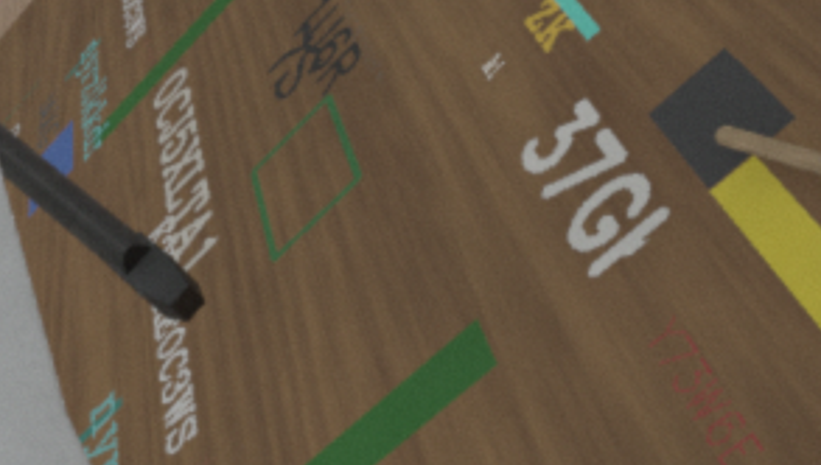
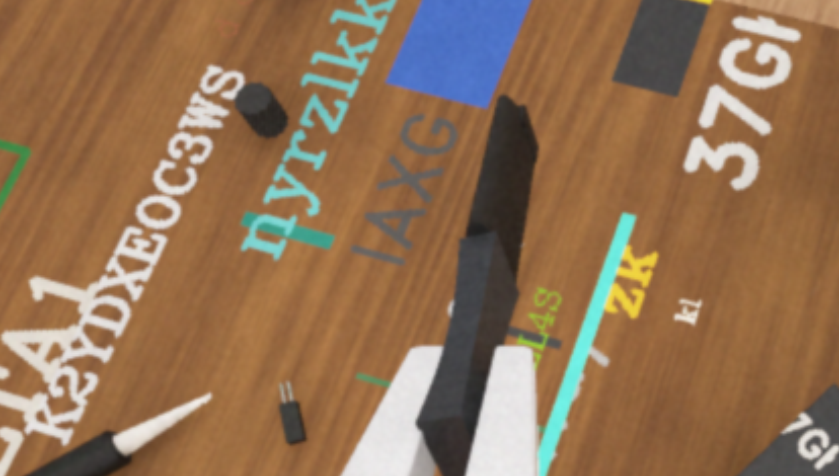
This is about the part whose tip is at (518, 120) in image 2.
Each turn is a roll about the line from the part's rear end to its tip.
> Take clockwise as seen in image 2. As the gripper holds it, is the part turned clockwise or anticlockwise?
anticlockwise
